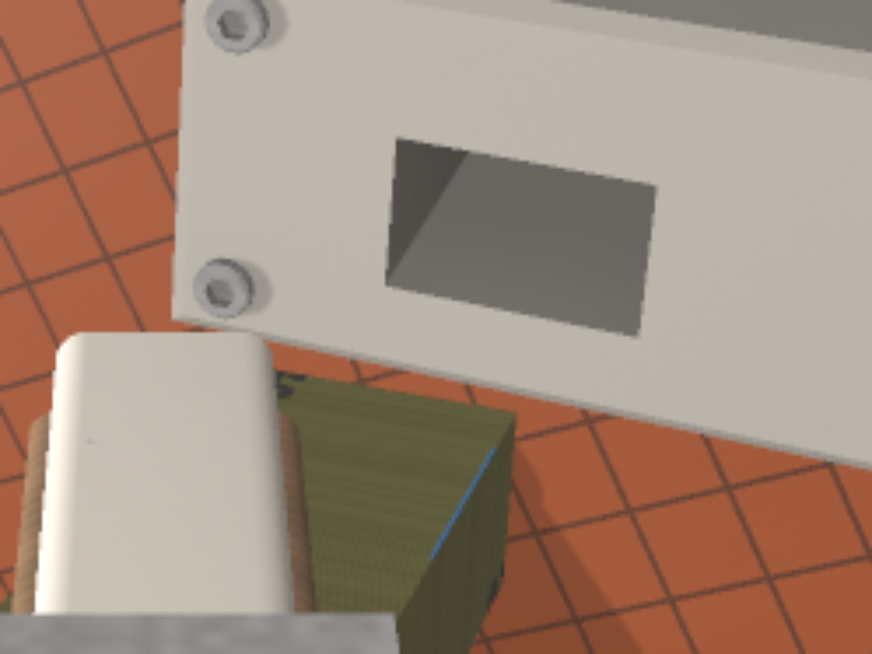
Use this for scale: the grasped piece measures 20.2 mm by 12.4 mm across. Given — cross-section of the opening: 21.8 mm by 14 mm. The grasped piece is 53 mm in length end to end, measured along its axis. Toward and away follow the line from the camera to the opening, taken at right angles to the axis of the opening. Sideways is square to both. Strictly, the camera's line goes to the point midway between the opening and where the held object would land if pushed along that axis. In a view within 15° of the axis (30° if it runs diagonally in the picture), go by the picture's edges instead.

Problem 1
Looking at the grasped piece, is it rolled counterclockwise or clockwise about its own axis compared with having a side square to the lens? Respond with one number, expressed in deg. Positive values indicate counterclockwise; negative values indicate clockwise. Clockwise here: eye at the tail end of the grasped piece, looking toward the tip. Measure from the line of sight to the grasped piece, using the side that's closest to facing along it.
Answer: +28

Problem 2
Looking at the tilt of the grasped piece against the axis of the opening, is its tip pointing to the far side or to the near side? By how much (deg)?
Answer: far side, 8°

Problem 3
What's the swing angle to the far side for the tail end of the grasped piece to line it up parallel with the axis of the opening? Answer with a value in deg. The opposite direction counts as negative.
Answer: +8

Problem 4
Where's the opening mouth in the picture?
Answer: (517, 237)

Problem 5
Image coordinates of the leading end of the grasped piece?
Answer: (366, 468)

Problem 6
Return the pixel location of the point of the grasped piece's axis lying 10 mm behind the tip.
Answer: (326, 525)

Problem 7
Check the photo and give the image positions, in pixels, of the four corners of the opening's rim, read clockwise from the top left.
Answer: (396, 137), (657, 185), (638, 338), (384, 286)

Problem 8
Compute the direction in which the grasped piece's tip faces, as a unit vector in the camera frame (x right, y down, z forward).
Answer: [0.34, -0.19, 0.92]

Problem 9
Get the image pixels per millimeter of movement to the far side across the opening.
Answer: 10.6

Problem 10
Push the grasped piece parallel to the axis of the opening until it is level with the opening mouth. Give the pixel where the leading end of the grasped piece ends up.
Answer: (501, 224)

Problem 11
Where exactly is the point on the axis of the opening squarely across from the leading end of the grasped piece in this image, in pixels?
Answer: (384, 483)

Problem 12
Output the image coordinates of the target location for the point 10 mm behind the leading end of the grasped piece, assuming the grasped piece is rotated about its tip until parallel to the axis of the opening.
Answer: (323, 545)
